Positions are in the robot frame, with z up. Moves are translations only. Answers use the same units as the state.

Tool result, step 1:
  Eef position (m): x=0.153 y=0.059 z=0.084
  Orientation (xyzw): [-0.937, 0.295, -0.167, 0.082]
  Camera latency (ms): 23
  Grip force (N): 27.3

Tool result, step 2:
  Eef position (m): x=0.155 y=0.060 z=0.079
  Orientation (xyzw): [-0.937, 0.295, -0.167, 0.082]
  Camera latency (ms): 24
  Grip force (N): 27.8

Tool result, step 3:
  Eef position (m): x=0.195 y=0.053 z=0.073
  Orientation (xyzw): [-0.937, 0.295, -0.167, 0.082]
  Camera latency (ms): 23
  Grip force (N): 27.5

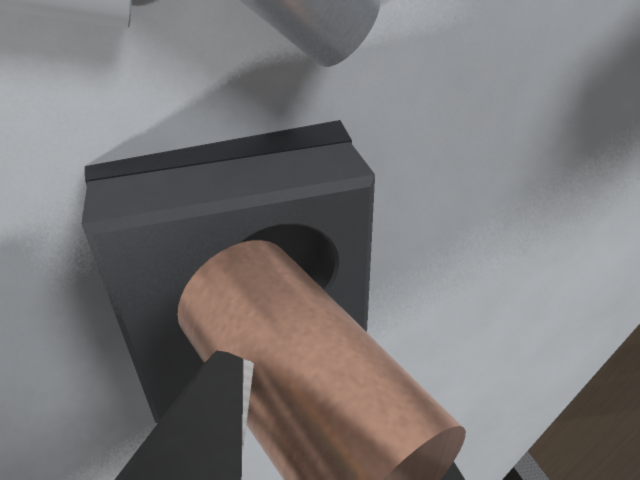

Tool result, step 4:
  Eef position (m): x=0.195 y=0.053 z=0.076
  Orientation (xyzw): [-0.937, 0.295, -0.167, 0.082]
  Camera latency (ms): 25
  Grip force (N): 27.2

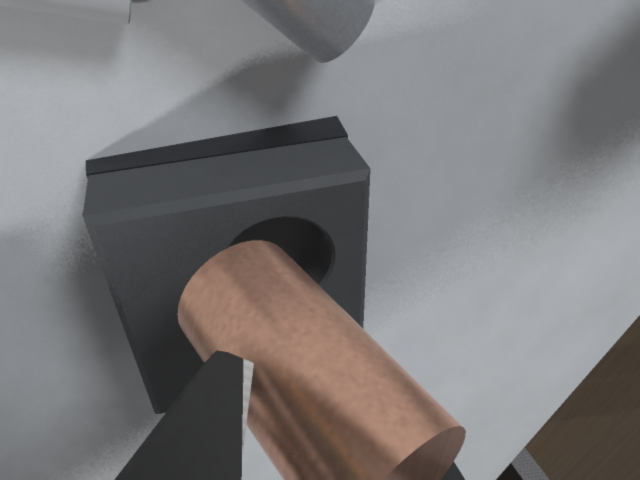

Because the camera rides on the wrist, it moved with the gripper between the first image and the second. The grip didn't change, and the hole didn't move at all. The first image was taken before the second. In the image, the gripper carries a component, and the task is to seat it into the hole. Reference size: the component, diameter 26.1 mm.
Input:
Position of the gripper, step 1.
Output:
x=0.153 y=0.059 z=0.084
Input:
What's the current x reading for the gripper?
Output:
0.195
